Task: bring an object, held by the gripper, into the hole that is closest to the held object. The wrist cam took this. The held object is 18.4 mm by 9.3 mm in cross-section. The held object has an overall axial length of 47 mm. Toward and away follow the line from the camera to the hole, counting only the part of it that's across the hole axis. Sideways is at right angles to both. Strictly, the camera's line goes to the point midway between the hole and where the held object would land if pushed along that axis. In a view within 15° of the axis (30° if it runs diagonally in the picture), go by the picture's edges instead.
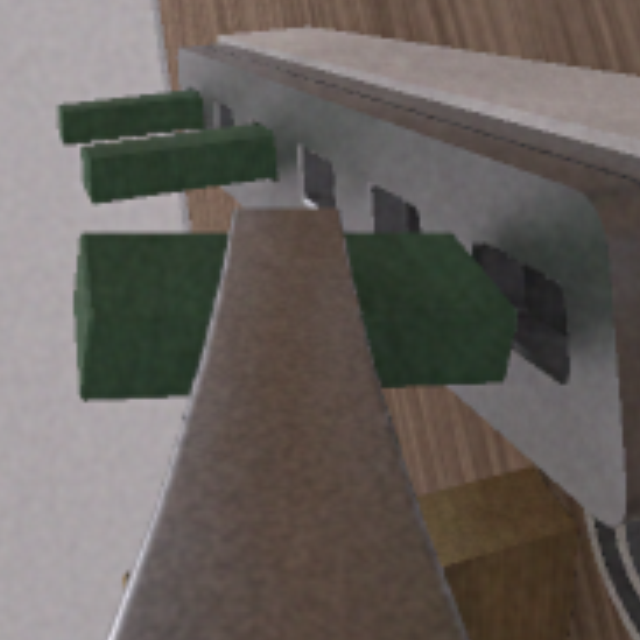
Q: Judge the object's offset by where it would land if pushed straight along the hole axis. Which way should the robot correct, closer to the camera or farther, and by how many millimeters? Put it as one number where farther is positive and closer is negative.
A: -3 mm

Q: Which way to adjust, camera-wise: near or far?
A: Near.

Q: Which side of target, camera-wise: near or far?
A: Far.

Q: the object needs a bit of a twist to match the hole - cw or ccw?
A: ccw

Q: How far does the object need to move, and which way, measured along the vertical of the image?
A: 1 mm toward the bottom

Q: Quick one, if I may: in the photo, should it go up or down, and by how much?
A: Down, 1 mm

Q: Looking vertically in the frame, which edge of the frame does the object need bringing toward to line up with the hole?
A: The bottom edge

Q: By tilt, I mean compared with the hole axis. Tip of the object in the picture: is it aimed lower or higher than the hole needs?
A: lower

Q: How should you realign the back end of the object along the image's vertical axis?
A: Tilt it down
